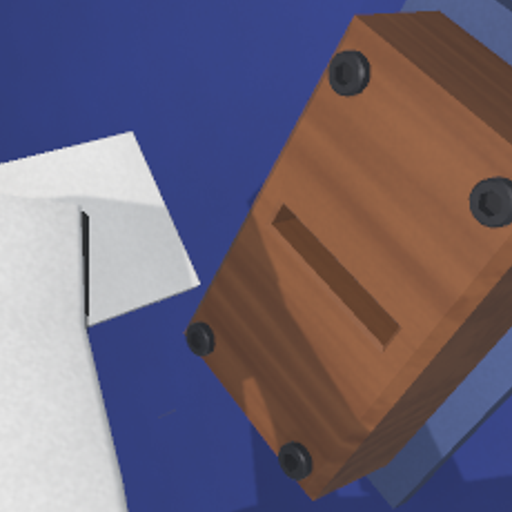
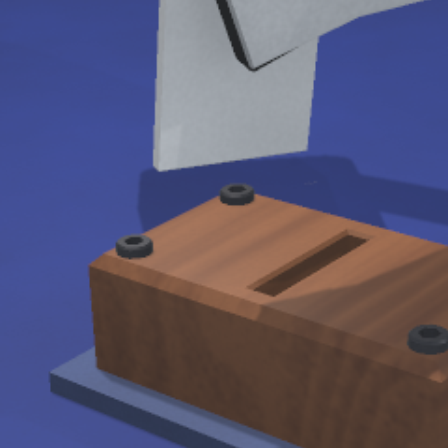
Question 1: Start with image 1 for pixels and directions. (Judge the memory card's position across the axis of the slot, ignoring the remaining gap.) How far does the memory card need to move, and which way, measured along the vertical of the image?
14.6 mm toward the bottom

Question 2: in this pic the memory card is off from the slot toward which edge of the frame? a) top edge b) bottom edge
a

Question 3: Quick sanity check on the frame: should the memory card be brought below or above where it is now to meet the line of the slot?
Below

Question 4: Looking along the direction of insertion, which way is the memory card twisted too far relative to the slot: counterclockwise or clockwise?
clockwise

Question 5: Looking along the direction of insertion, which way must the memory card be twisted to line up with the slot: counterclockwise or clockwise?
counterclockwise

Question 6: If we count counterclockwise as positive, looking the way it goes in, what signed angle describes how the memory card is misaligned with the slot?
-25°

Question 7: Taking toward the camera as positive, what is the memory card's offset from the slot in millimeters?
-7.3 mm

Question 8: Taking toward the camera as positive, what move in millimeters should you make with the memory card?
7.3 mm

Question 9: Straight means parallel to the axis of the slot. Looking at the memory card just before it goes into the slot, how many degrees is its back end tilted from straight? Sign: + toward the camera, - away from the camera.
-4°

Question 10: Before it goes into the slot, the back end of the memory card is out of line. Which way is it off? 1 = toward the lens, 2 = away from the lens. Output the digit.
2

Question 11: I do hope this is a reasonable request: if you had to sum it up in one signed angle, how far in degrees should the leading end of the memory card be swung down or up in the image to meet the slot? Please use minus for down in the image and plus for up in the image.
-4°

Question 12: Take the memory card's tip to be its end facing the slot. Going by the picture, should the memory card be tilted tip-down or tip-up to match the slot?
tip-down
